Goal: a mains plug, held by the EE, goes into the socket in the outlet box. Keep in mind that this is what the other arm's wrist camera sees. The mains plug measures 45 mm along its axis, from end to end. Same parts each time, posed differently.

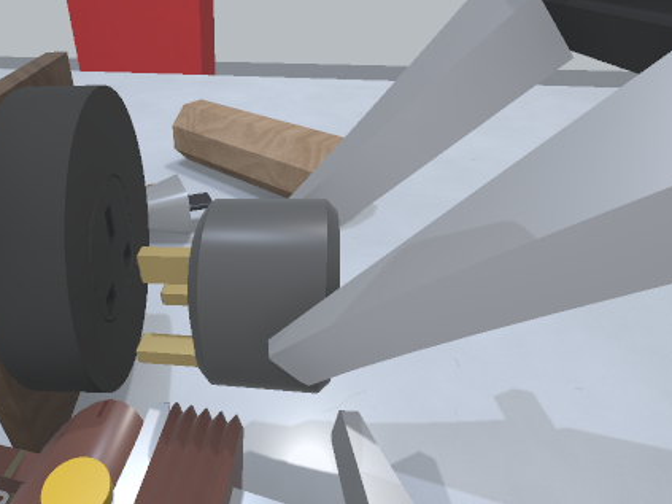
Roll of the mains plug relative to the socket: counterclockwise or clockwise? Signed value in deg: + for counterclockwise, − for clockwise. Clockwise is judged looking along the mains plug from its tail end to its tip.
0

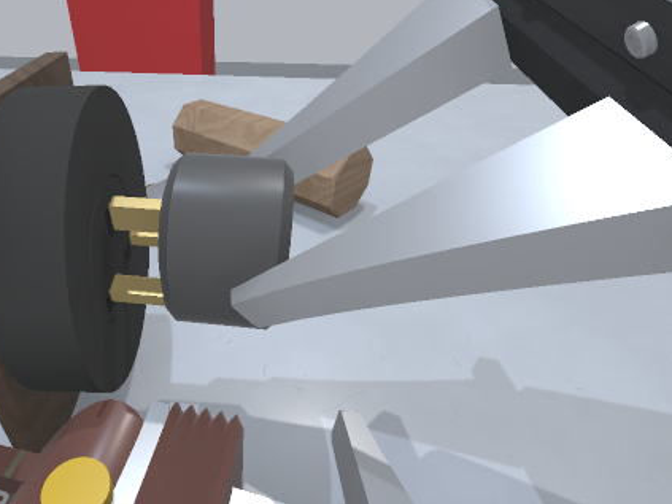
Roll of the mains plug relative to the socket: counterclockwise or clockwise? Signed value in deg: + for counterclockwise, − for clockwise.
12

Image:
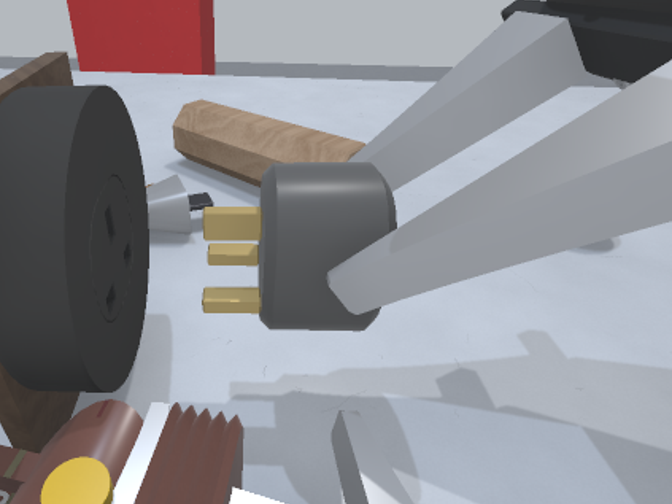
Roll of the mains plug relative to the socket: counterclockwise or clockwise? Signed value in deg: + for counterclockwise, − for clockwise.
0

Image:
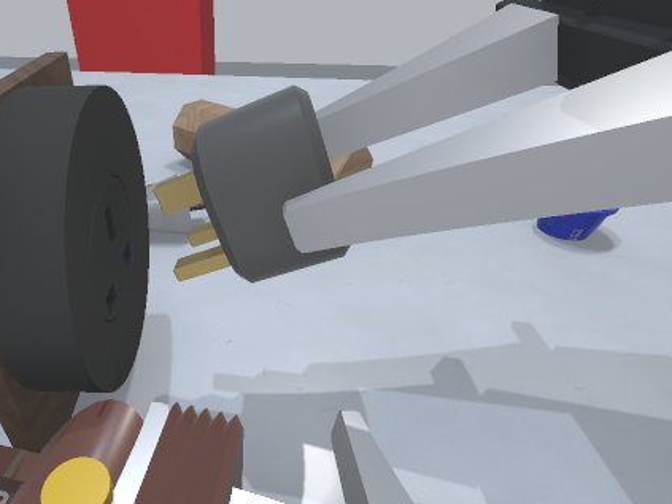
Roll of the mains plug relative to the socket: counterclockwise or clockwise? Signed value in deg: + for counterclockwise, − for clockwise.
-9

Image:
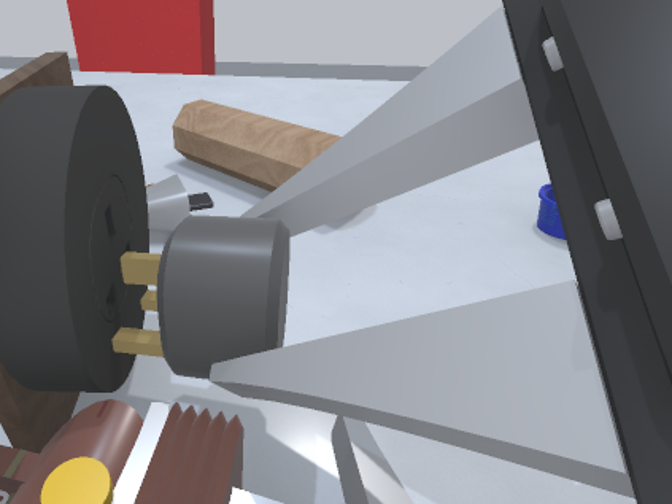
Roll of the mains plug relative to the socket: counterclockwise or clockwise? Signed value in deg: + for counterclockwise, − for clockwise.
-9
